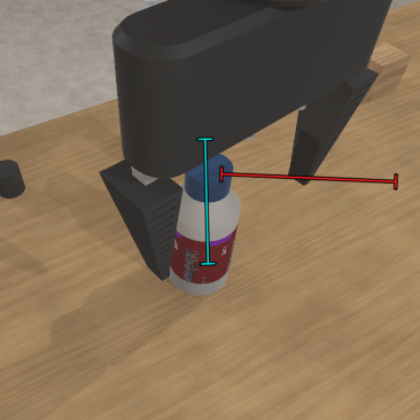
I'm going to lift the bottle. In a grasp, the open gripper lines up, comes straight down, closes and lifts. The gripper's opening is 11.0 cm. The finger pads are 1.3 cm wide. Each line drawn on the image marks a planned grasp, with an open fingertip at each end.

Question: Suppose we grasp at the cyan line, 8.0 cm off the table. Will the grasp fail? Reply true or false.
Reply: false
